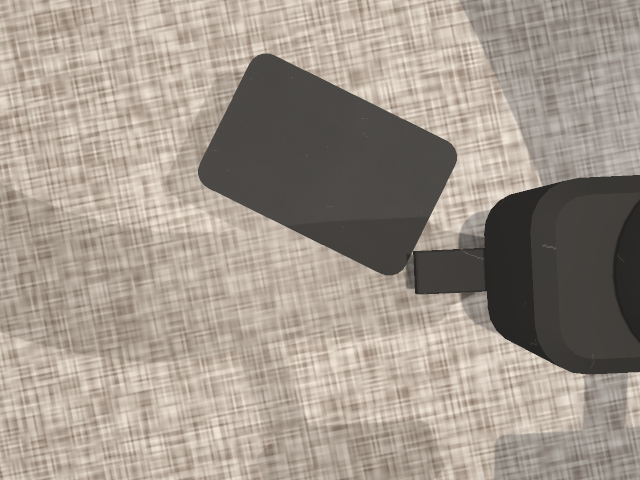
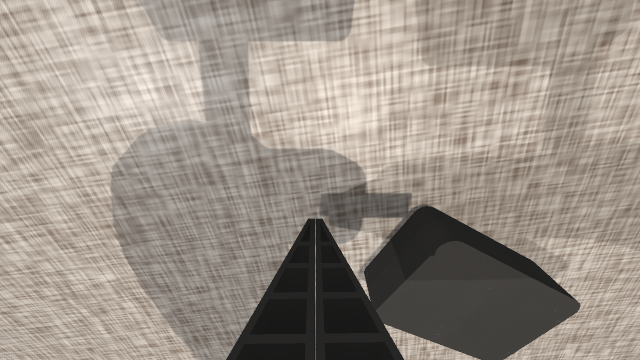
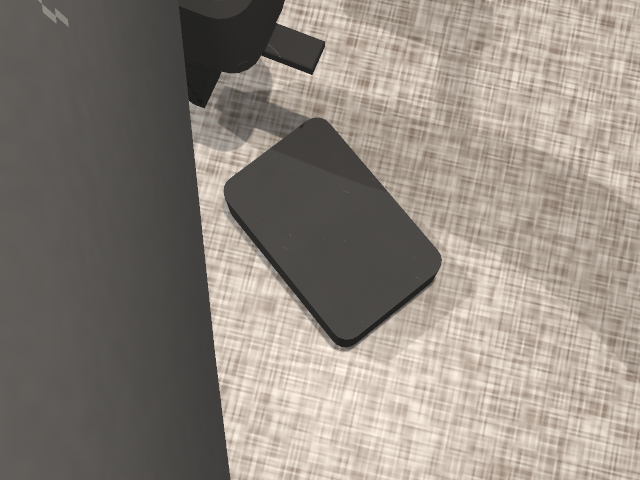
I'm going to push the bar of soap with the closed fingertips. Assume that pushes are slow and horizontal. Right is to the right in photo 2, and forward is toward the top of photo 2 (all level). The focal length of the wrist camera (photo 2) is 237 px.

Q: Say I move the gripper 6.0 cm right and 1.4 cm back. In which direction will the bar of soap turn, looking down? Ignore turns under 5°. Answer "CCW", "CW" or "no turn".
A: CW
